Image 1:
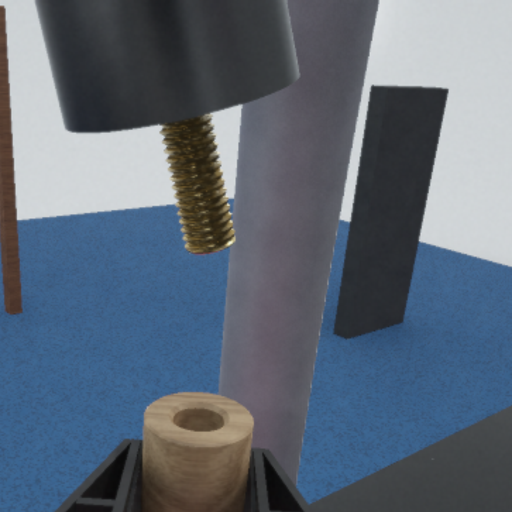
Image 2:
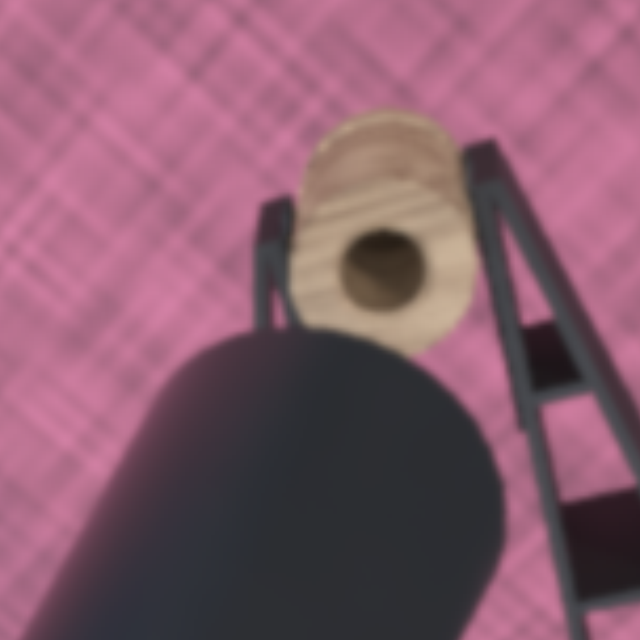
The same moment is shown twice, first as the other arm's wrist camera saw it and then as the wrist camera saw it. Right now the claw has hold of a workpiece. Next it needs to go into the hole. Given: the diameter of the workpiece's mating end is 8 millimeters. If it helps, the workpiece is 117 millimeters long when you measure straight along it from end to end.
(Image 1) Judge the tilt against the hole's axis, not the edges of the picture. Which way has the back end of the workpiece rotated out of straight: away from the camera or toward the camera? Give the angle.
Toward the camera, 3.1°

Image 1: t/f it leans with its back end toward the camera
true

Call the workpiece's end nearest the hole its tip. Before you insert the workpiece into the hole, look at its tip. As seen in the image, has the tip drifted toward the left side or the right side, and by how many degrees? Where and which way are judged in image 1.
The right side, 15.5 degrees
